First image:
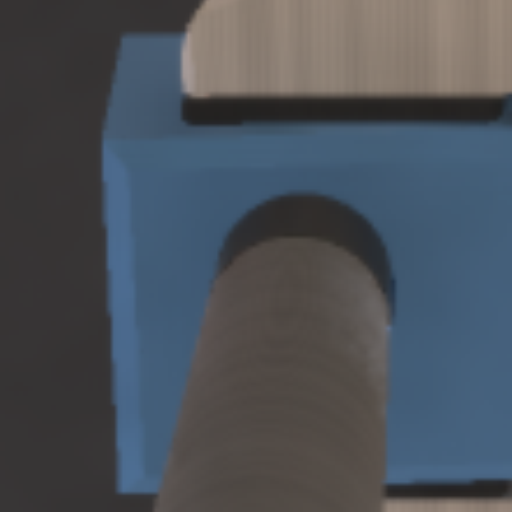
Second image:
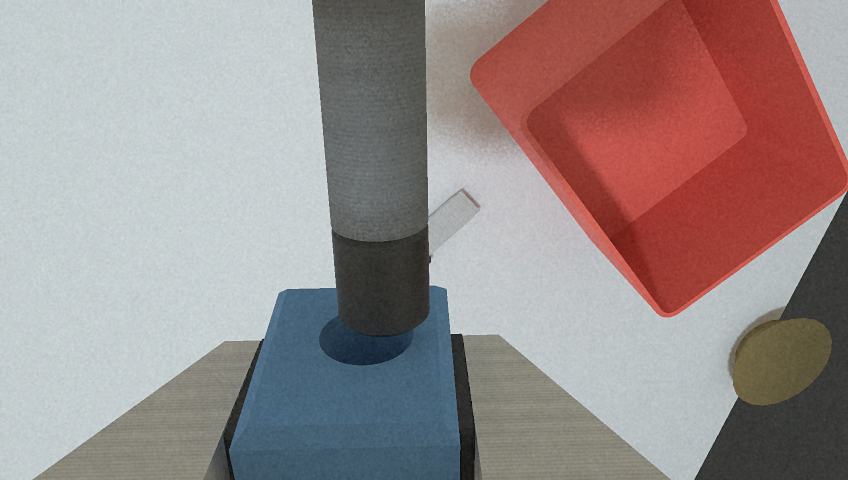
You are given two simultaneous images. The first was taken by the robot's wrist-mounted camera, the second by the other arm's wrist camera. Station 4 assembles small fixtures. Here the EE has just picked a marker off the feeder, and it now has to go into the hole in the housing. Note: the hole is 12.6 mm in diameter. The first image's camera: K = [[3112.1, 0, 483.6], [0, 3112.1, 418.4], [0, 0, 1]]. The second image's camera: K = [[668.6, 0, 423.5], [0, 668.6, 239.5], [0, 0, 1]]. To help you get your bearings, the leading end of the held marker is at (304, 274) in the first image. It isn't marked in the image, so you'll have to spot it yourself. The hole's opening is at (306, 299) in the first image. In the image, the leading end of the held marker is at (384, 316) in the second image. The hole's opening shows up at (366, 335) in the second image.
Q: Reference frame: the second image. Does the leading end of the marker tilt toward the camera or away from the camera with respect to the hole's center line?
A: toward

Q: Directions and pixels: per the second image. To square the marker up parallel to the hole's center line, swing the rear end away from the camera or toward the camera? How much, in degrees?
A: toward, 3°
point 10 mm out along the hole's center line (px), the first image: (309, 337)
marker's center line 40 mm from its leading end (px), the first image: (279, 447)
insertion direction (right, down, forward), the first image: [-0.08, -0.29, 0.95]
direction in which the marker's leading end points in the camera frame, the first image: [-0.02, -0.29, 0.96]
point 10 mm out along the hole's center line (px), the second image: (361, 271)
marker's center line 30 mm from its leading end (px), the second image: (373, 89)
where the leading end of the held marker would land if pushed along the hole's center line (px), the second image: (385, 334)
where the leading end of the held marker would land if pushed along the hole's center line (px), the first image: (303, 264)
